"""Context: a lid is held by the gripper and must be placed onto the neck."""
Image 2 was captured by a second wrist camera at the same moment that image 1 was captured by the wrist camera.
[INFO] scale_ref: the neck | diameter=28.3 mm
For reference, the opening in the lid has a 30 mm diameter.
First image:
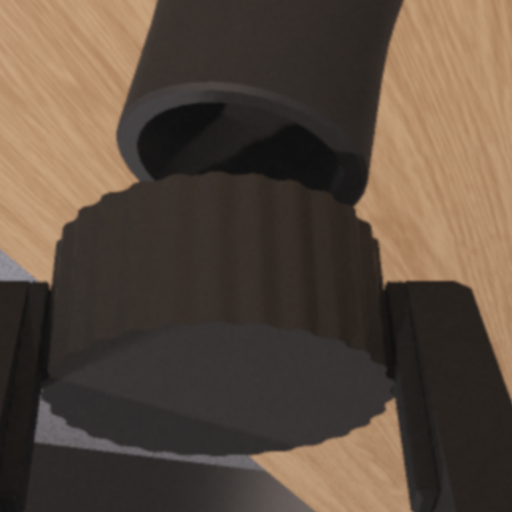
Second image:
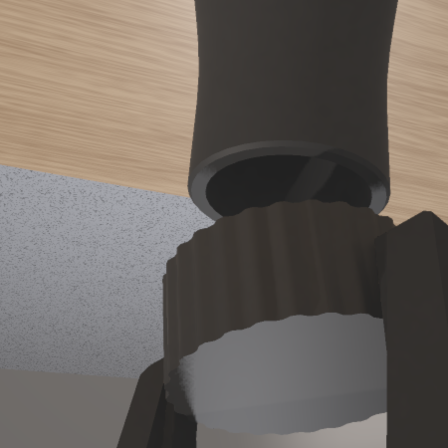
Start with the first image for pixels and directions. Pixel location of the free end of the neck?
(238, 166)
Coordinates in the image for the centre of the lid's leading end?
(217, 260)
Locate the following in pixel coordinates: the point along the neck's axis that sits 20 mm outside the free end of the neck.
(200, 333)
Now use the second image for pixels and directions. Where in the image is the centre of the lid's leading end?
(290, 275)
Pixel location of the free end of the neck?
(288, 197)
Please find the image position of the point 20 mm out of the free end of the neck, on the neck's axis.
(283, 337)
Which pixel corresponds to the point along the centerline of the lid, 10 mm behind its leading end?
(299, 344)
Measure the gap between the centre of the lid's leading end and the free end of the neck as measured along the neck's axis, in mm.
11.3
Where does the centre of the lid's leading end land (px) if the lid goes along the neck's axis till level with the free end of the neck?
(292, 200)
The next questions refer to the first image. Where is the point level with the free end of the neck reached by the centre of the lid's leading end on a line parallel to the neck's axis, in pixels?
(238, 171)
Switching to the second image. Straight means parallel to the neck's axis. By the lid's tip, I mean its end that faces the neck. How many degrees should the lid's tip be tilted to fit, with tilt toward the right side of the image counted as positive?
8°
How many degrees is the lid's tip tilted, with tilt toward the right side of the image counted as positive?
-8°
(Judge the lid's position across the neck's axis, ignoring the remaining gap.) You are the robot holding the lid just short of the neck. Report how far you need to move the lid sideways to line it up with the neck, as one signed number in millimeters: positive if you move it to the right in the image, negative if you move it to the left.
-0.6 mm
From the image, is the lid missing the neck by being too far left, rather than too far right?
No
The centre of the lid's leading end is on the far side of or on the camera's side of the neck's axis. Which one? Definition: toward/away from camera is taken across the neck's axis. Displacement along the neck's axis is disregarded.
far side
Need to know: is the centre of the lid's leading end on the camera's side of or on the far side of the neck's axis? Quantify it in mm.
0.8 mm to the far side
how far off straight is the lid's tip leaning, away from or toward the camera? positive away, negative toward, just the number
+9°
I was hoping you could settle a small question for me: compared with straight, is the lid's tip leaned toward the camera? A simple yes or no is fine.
No
